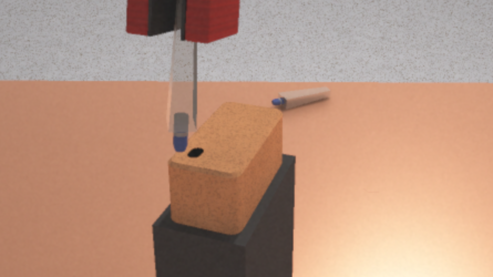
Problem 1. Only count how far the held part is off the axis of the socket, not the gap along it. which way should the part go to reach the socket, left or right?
right
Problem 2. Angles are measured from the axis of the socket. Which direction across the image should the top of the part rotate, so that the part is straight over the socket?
Left
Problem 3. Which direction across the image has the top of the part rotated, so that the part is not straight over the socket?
Right
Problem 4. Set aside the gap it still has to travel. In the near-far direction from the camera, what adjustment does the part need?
Move it farther from the camera.
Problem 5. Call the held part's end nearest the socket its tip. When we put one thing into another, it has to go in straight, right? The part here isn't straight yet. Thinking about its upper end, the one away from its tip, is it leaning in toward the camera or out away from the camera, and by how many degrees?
Out away from the camera, 9 degrees.
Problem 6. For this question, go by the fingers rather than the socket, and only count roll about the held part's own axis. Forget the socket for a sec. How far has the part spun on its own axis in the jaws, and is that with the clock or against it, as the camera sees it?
31 degrees against the clock
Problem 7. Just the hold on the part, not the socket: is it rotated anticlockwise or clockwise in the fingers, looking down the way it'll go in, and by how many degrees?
Anticlockwise, 31°
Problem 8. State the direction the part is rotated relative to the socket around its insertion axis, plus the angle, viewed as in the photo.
counterclockwise, 31°
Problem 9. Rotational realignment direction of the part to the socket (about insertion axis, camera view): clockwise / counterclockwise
clockwise
